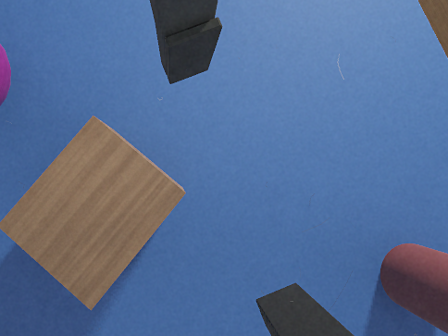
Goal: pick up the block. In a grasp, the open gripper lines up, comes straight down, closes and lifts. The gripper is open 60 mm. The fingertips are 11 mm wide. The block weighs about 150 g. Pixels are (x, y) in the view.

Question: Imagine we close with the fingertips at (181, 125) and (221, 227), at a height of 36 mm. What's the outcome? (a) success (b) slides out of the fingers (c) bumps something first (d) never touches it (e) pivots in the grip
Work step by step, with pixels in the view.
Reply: Way in: clear.
Between the pads: nothing. They close 6 mm to the side of it.
Answer: d
